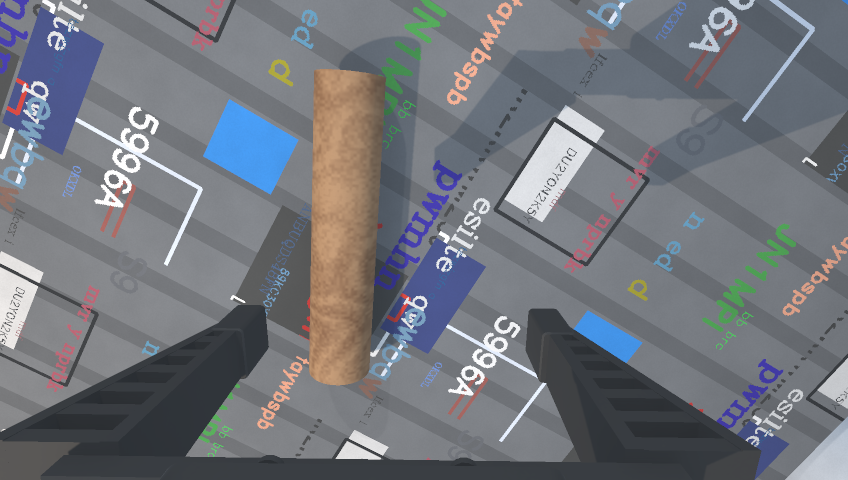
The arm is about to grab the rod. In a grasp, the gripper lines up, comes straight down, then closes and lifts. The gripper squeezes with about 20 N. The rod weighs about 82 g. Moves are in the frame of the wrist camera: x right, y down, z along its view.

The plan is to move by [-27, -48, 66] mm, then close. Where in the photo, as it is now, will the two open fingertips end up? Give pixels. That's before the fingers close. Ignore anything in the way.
[262, 206] and [441, 208]

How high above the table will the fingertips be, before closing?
18 mm

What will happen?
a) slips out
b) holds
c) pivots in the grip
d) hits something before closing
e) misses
b

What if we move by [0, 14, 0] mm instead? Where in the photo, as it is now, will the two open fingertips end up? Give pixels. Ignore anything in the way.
[267, 368] and [526, 371]

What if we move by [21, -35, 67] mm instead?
[356, 231] and [535, 233]

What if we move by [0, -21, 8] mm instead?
[275, 265] and [521, 268]

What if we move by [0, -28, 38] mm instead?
[299, 245] and [505, 247]

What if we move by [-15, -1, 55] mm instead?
[279, 302] and [468, 305]

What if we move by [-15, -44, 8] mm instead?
[233, 204] and [480, 207]

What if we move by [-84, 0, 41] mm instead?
[114, 308] and [316, 310]

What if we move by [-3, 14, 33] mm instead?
[288, 344] and [499, 347]
